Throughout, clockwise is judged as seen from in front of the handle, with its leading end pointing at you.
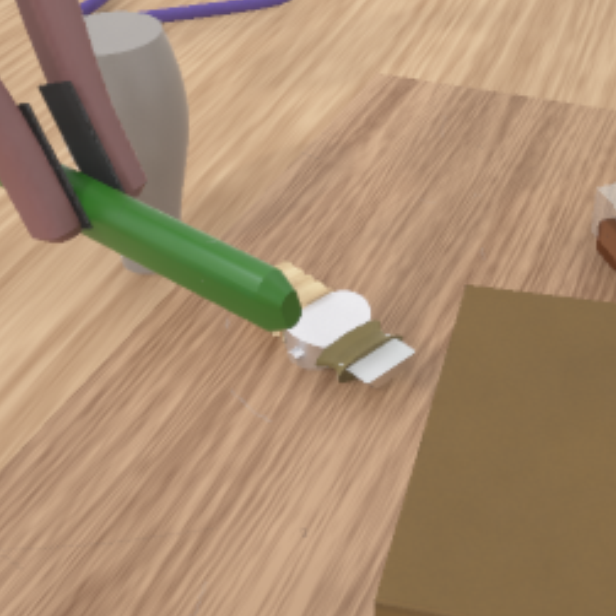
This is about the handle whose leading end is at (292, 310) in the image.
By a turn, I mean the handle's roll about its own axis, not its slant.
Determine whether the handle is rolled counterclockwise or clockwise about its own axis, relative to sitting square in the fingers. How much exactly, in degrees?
counterclockwise, 13°
